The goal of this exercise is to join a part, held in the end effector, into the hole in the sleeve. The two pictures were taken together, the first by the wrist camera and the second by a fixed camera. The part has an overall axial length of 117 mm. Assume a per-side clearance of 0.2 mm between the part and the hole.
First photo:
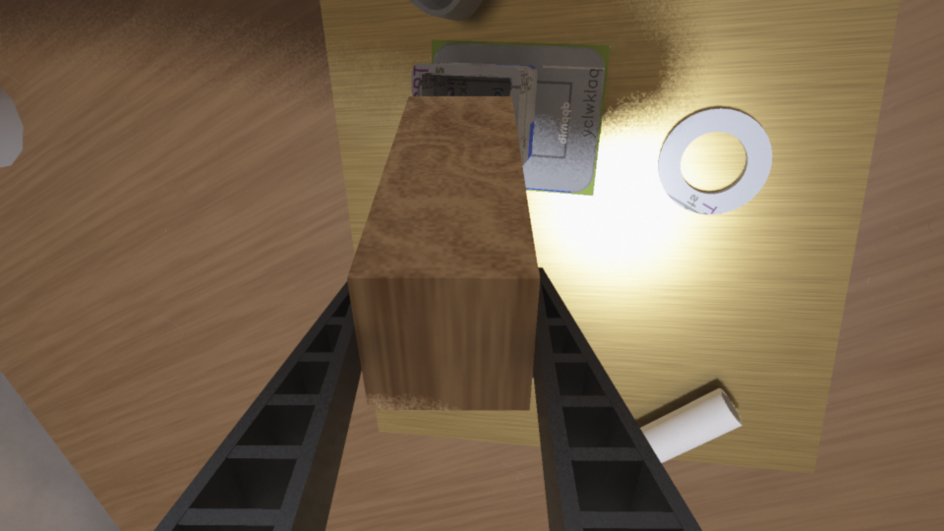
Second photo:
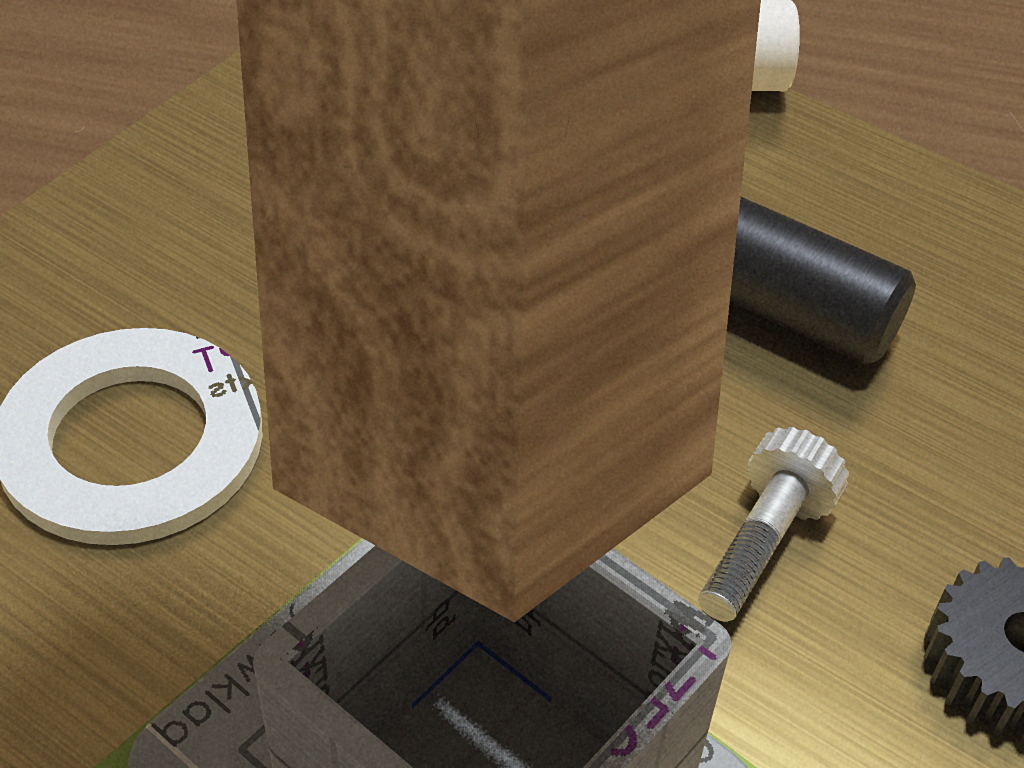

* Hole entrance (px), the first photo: (463, 123)
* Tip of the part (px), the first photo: (460, 145)
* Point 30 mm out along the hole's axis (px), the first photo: (445, 131)
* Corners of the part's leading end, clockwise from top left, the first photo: (408, 96), (511, 96), (508, 190), (414, 189)
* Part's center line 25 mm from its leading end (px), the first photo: (459, 172)
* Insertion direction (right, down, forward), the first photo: [0.23, -0.34, 0.91]
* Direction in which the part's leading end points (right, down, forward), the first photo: [0.01, -0.56, 0.83]
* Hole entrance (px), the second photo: (494, 650)
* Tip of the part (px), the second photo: (494, 481)
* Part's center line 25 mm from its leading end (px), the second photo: (497, 301)
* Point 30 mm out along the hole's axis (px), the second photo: (500, 517)
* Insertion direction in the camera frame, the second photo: [-0.03, 0.66, 0.75]
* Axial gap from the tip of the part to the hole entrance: 27 mm
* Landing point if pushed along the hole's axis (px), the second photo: (490, 601)
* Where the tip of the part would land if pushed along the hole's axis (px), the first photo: (476, 136)
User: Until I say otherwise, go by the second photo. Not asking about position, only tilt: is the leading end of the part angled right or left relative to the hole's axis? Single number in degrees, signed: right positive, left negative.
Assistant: 1
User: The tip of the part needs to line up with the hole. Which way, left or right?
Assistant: Right
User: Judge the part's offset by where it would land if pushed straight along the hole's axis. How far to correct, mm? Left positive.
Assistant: -1 mm
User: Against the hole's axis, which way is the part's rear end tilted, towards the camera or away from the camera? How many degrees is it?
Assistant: 18° away
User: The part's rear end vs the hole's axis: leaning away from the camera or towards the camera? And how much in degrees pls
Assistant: 18° away
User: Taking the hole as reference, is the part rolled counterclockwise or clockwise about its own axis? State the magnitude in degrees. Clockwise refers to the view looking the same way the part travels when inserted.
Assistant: 1° counterclockwise
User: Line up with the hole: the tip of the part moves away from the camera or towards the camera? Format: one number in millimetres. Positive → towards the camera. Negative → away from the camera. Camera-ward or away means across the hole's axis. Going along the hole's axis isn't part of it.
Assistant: 8
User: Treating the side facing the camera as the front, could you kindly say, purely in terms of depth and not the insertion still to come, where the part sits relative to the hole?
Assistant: Behind it
